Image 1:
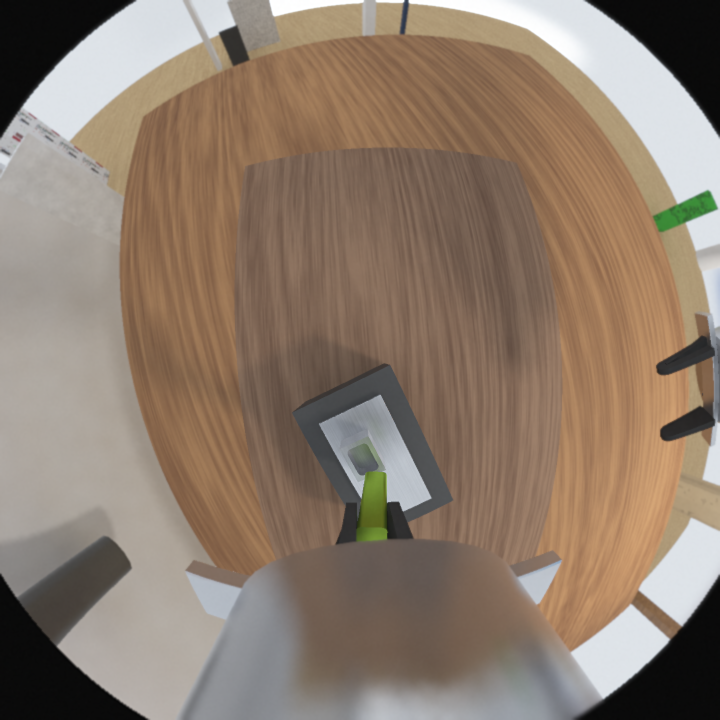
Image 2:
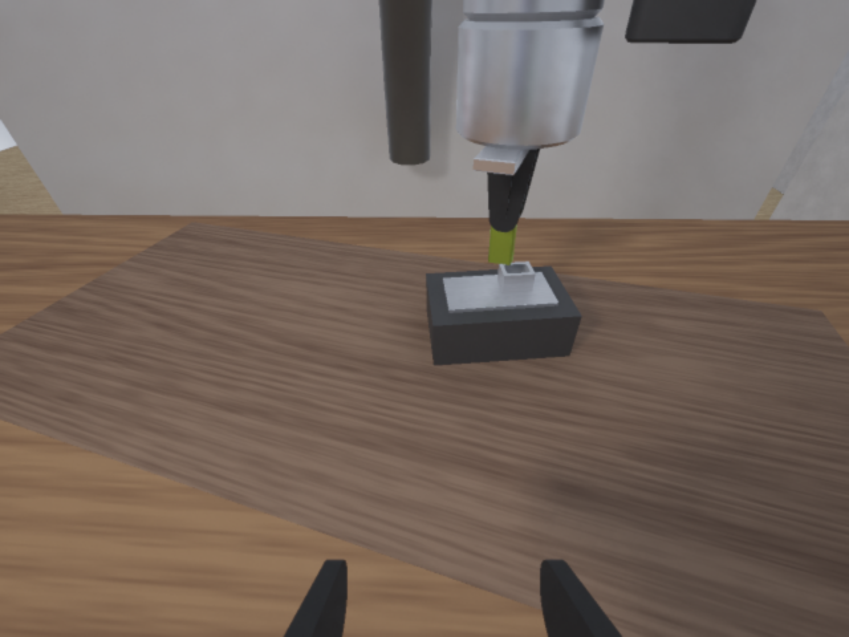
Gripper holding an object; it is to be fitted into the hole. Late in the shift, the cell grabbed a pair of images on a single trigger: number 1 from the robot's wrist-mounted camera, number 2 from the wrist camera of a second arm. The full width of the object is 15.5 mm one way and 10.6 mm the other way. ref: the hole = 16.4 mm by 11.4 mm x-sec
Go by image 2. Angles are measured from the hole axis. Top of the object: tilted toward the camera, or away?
Away
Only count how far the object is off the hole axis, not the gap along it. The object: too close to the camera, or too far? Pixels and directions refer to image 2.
Too close
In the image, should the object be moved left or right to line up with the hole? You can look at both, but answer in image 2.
Right
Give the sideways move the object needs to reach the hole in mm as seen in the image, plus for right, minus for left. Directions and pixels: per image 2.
+11.5 mm
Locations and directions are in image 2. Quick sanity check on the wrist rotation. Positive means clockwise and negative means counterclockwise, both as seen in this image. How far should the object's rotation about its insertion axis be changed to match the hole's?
-26.3°
